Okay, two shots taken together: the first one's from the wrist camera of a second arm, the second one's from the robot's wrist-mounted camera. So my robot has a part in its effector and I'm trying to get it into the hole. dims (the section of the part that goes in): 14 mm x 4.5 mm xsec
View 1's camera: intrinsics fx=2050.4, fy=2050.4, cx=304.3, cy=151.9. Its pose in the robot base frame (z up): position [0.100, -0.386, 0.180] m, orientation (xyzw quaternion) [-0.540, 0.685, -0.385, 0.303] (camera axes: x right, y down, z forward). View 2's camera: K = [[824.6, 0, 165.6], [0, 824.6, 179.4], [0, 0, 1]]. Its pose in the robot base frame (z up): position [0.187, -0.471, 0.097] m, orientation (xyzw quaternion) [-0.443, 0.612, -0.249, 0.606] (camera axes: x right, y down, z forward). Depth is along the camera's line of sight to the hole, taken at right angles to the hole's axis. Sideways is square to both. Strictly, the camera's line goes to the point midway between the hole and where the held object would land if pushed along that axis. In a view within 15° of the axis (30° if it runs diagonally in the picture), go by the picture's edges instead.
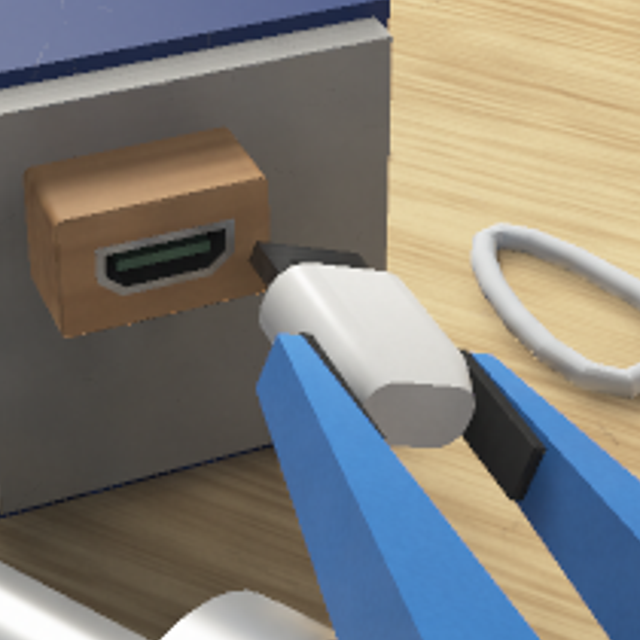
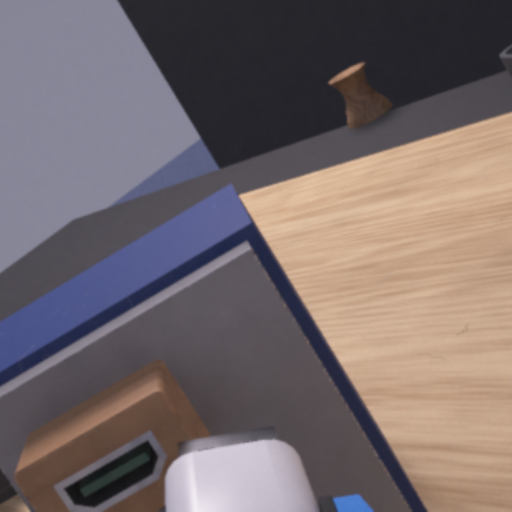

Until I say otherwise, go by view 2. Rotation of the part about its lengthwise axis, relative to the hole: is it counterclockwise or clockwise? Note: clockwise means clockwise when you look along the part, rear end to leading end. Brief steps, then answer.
Across its leading end, its midline runs from (180, 455) to (276, 439)
Matched to the hole, that would run from (186, 471) to (270, 423)
So it's rolled about 22° clockwise
So: Clockwise
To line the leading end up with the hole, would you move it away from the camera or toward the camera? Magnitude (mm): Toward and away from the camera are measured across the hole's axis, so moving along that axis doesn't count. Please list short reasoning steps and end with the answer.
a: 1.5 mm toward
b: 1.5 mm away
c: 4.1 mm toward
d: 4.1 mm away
View 2: leading end at (228, 447), hole at (114, 477)
View 1: leading end at (300, 262), hole at (166, 259)
Let g be the gap along the axis, d the offset away from view 2's camera, and s the offset to the right in view 2
s ≈ 16.6 mm
In view 2 it looks -5.5 mm out along the axis: 0.49 g + 0.86 d - 0.12 s = -5.5
In view 1 it looks 13.1 mm across the axis (right is positive): -0.81 d + 0.59 s = 13.1
Solving: g = 0.0 mm, d = -4.1 mm
So: d
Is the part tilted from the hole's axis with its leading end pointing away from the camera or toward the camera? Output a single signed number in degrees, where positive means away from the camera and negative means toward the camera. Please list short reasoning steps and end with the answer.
Leading end at (228, 447)
10 mm back along its center line: (235, 483)
If it were straight, that would be at (234, 484)
The difference has a component of 0.4 px toward the camera
At about 7.02 px/mm, that's 0.4 / 7.02 = 0.1 mm
Its rear end leans asin(0.1 / 10) = 1° that way, so its leading end points away from the camera
So: 1
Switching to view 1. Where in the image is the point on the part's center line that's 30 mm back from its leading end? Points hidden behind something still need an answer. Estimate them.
(411, 409)
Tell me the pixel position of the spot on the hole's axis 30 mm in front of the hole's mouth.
(263, 412)
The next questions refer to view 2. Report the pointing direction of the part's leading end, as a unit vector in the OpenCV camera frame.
[-0.02, -0.16, 0.99]
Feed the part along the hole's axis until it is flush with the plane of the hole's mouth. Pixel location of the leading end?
(228, 447)
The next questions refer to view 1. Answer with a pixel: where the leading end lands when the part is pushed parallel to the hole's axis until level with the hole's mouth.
(300, 261)
